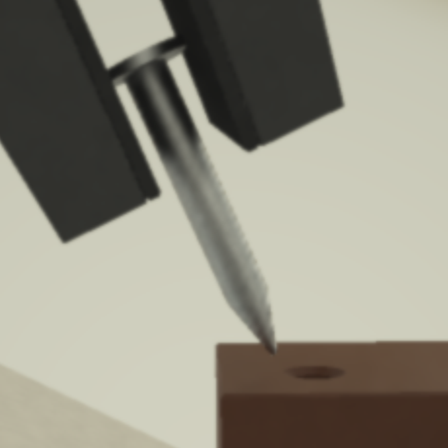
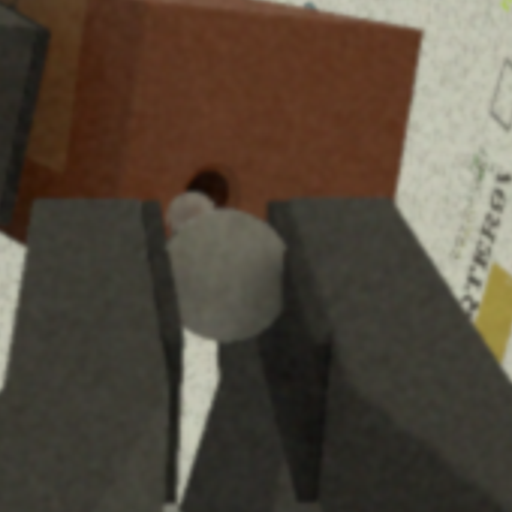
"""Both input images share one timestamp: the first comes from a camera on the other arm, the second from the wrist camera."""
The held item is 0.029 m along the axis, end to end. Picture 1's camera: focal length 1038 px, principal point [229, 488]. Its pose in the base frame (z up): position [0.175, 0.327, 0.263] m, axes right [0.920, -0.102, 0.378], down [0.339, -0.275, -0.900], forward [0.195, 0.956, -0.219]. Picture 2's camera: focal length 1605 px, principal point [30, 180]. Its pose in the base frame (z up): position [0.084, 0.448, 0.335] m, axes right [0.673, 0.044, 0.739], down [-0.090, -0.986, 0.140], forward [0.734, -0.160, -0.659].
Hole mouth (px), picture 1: [314, 372]
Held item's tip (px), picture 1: [274, 353]
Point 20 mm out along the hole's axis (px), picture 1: [319, 154]
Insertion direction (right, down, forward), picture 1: [0.00, 0.95, 0.31]
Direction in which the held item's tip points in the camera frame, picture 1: [0.42, 0.86, 0.29]
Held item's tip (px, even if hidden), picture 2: [183, 204]
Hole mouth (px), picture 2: [212, 196]
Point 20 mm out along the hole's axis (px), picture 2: [346, 251]
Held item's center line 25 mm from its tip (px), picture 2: [219, 265]
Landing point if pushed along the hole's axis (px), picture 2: [172, 199]
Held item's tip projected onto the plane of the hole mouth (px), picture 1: [274, 373]
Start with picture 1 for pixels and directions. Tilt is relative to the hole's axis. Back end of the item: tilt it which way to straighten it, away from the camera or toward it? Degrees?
Away from the camera, 2.0°
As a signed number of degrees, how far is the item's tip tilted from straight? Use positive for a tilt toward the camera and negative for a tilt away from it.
-2.0°
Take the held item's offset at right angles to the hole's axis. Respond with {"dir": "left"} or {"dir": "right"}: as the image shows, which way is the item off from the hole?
{"dir": "left"}
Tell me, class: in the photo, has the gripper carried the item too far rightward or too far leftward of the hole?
It has carried it too far leftward.
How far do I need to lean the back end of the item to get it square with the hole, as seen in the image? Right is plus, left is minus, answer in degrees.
24.7°
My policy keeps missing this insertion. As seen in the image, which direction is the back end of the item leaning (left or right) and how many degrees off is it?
Left, 24.7 degrees
